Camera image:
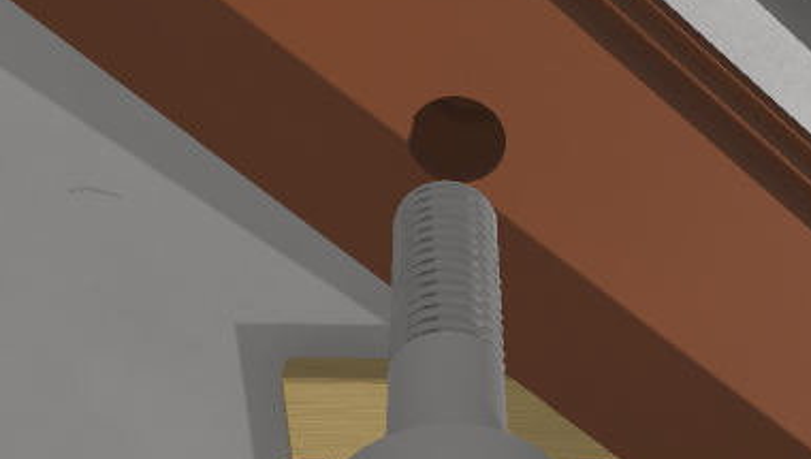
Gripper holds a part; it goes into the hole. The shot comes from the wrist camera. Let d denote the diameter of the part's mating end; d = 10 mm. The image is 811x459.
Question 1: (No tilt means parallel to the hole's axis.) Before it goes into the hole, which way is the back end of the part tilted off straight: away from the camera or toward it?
The back end is tilted 4° away from the camera.
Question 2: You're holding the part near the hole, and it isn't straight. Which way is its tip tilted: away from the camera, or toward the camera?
toward
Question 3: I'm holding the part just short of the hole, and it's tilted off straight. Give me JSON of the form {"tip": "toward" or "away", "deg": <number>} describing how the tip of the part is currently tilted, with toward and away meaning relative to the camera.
{"tip": "toward", "deg": 4}
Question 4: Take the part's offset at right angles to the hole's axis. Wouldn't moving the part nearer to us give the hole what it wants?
No
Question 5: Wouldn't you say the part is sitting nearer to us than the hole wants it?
Yes
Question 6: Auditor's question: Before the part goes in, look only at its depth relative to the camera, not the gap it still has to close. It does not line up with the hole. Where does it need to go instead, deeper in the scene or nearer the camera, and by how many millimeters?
Deeper in the scene, 3.9 mm
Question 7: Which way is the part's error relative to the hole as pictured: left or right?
Right
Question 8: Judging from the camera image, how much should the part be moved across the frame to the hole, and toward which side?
0.6 mm toward the left
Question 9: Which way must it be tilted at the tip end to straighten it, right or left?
right
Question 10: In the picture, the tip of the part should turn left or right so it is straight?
right
